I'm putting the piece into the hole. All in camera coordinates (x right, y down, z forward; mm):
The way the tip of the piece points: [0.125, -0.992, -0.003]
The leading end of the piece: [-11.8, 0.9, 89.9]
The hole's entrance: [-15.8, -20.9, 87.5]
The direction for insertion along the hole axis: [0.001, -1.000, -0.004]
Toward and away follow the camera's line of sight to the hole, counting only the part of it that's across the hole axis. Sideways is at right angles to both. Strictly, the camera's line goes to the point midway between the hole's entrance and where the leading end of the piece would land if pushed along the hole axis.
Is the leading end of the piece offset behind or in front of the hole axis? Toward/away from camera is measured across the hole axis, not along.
behind
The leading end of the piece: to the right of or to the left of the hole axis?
right
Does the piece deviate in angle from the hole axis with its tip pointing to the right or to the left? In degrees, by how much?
7 degrees right
